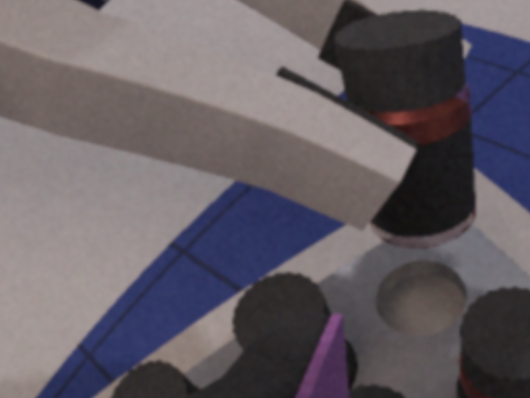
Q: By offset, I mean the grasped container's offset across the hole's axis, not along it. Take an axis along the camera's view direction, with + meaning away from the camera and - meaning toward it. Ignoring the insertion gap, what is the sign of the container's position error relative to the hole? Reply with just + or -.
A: -
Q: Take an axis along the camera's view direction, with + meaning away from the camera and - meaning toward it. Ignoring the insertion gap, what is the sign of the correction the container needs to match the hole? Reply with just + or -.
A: +
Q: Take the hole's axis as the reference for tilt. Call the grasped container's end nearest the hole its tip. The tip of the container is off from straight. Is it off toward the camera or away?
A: toward
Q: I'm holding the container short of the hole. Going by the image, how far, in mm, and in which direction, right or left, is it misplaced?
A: 3 mm, right
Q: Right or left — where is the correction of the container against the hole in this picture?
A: Left
